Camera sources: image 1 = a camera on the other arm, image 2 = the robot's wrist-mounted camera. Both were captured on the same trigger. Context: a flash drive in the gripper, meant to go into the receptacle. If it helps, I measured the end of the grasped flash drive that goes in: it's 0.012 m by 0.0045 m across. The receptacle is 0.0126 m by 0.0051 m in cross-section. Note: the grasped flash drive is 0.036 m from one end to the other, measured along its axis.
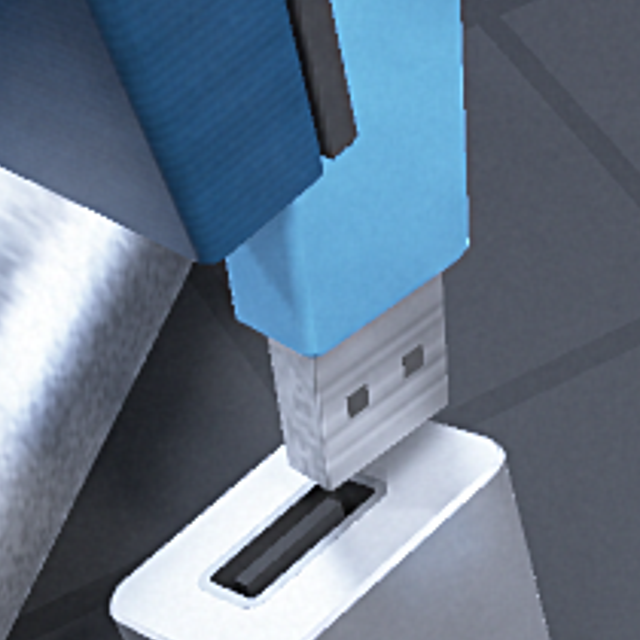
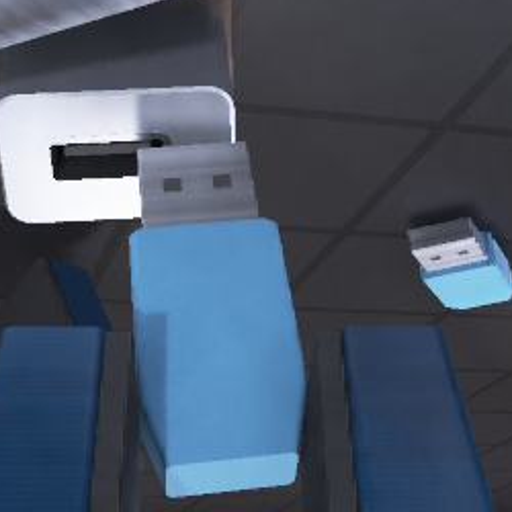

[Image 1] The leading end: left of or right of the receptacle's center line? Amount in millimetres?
right, 7 mm
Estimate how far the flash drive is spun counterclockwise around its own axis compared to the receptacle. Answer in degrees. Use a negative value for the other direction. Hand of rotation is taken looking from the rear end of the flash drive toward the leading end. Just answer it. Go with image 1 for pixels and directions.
-1.8
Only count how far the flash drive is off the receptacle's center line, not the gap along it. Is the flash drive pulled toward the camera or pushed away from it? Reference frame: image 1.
pushed
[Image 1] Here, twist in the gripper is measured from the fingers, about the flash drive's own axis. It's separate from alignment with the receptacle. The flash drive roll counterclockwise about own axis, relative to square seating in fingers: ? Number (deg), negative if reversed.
-1.1
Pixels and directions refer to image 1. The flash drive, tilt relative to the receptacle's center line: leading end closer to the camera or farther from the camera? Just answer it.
farther
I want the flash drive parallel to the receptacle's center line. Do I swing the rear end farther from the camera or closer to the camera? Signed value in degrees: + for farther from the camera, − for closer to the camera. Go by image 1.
7.4
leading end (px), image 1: (369, 435)
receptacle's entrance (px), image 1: (292, 535)
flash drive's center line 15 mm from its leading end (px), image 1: (349, 244)
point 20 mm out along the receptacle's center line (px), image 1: (193, 275)
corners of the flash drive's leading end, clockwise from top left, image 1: (286, 467), (405, 380), (450, 404), (330, 494)
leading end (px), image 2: (191, 157)
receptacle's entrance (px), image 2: (107, 160)
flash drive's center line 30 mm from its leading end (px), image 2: (223, 407)
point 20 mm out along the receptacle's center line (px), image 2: (98, 287)
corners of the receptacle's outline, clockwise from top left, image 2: (49, 144), (163, 138), (165, 175), (53, 180)
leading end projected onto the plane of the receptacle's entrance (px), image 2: (191, 149)
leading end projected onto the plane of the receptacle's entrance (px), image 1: (374, 452)
